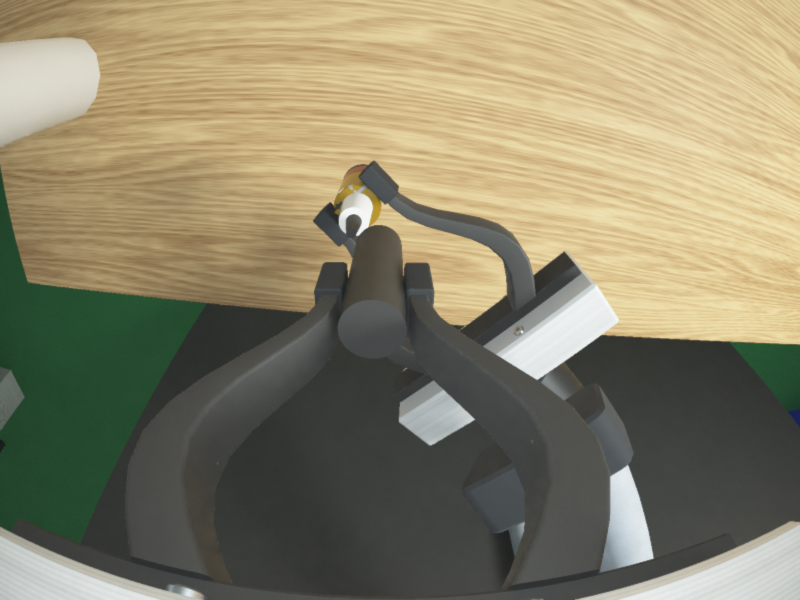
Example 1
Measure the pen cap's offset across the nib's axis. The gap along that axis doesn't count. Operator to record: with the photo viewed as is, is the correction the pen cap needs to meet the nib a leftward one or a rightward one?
Leftward
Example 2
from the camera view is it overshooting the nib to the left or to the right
to the right
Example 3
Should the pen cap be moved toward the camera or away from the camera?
toward the camera
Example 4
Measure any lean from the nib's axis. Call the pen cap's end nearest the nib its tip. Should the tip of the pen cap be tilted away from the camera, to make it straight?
No
